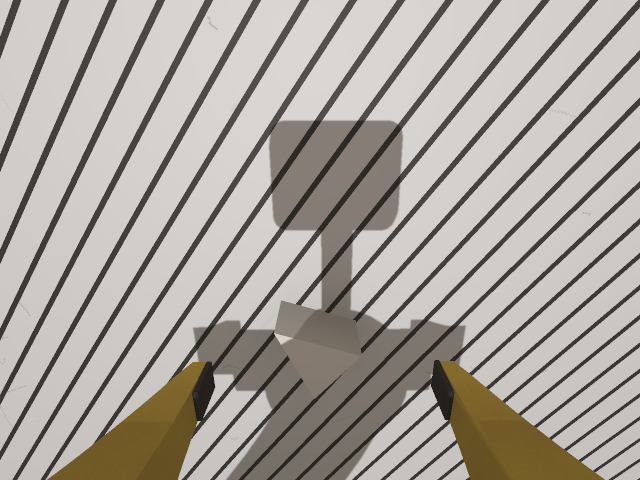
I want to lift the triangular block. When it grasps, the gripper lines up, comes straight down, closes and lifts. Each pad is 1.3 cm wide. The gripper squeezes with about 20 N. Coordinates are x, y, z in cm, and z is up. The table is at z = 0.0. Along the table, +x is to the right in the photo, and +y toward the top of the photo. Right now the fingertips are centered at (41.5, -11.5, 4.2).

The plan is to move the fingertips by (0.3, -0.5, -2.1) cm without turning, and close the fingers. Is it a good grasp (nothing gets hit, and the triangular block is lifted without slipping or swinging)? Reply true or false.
true

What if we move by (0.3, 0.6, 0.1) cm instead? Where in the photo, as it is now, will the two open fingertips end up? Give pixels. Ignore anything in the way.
(218, 361) and (441, 360)

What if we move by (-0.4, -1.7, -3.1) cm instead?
(227, 356) and (400, 355)

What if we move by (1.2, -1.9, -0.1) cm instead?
(248, 408) and (455, 407)
